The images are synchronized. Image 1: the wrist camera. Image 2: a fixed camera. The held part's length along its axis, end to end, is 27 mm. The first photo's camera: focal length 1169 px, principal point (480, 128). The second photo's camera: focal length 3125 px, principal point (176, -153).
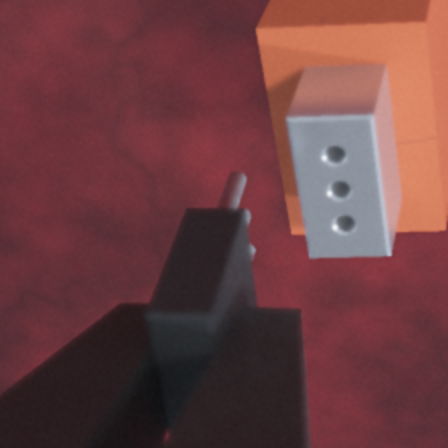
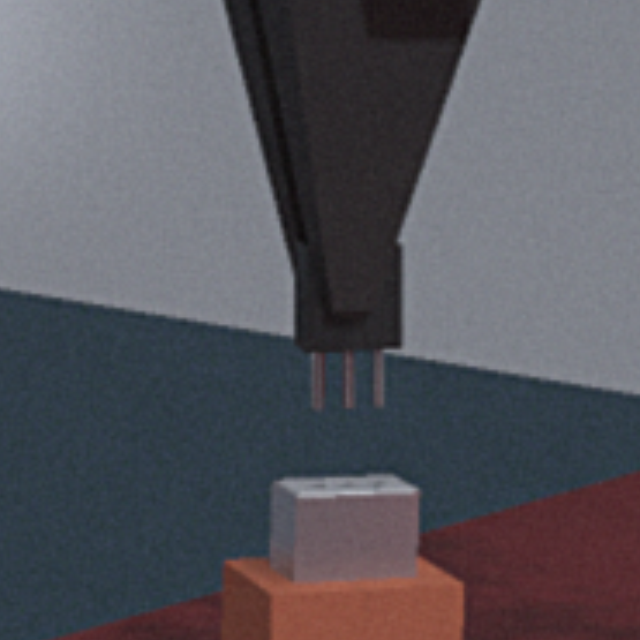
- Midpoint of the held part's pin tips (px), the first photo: (242, 214)
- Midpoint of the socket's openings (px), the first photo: (339, 190)
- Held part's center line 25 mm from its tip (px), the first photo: (192, 369)
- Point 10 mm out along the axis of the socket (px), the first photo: (327, 237)
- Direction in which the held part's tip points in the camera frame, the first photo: [0.02, -0.53, 0.85]
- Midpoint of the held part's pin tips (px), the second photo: (348, 406)
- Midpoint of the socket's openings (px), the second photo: (345, 484)
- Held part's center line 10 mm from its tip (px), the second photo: (348, 345)
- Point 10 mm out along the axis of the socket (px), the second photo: (348, 421)
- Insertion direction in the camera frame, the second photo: [-0.03, 1.00, 0.02]
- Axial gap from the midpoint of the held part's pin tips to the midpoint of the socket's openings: 10.4 mm
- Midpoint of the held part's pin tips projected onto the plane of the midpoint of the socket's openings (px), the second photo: (346, 470)
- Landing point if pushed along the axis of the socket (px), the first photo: (260, 167)

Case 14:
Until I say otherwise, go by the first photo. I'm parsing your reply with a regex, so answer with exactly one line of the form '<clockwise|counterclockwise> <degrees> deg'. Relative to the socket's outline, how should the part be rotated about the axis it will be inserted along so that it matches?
counterclockwise 3.9 deg

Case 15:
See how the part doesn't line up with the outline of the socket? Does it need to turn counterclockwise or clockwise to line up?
counterclockwise

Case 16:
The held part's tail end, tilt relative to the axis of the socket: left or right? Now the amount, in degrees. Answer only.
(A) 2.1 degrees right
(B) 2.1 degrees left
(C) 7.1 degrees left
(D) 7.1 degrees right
A

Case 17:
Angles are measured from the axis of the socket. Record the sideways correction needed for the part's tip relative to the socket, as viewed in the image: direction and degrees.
Right, 2.1°

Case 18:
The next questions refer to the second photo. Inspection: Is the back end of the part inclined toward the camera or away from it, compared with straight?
The back end is inclined 2.1° toward the camera.

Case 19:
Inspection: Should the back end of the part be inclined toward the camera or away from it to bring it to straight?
The back end should be inclined 2.1° away from the camera.
